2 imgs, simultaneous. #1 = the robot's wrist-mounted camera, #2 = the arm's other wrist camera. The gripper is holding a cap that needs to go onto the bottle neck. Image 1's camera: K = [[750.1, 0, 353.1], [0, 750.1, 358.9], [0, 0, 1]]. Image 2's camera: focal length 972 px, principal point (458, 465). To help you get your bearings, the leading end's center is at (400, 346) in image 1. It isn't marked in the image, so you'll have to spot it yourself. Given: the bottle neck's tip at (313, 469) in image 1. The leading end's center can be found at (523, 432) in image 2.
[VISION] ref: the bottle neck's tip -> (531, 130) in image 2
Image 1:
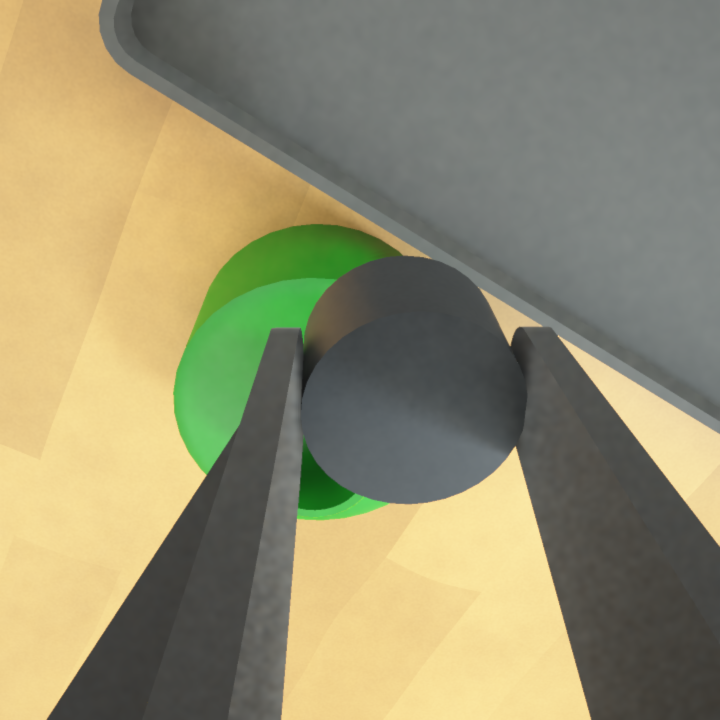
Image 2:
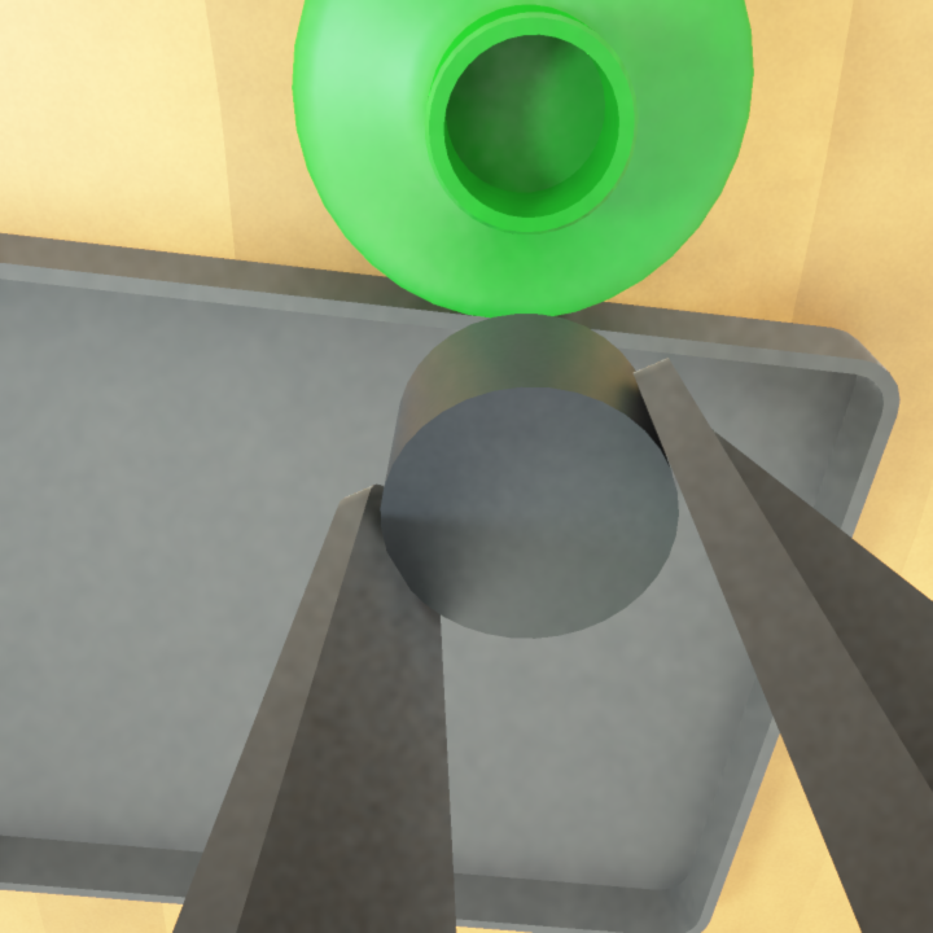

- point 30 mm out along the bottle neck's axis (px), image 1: (306, 601)
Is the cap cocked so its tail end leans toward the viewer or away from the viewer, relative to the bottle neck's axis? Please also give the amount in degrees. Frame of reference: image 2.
0°
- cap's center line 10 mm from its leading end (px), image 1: (407, 380)
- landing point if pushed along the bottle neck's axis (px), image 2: (519, 402)
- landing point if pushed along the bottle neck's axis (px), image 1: (396, 323)
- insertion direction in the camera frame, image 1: [-0.01, -0.48, 0.88]
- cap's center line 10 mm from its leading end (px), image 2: (525, 477)
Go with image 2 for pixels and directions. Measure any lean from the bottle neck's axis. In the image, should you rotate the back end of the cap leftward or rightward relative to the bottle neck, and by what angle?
Rightward, 2°
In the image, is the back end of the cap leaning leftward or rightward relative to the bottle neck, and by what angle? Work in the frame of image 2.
Leftward, 2°
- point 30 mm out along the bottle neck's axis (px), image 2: (555, 199)
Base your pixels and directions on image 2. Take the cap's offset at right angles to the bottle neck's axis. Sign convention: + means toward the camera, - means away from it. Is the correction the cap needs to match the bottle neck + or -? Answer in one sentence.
The correction is +.
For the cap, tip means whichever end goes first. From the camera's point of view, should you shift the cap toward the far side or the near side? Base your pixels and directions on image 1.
The far side
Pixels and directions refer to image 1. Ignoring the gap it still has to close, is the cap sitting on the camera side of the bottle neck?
Yes
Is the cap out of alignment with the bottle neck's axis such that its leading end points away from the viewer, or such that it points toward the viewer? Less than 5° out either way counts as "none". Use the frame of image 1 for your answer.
none
